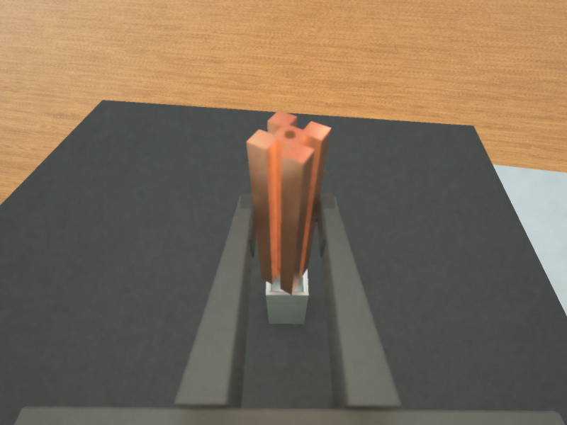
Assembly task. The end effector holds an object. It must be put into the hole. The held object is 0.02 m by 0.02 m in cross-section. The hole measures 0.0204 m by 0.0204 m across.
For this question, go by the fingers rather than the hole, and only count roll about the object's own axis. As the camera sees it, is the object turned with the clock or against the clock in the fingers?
with

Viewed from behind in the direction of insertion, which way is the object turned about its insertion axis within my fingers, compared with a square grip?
Clockwise

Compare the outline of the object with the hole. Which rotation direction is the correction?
Counterclockwise

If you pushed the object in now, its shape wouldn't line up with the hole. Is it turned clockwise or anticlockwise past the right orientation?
It's turned clockwise past it.

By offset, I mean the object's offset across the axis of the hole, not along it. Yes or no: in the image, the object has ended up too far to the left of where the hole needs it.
Yes

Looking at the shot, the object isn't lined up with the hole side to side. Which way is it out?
Left

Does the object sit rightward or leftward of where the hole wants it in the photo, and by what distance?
Leftward, 1.3 mm

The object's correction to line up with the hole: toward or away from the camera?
Away
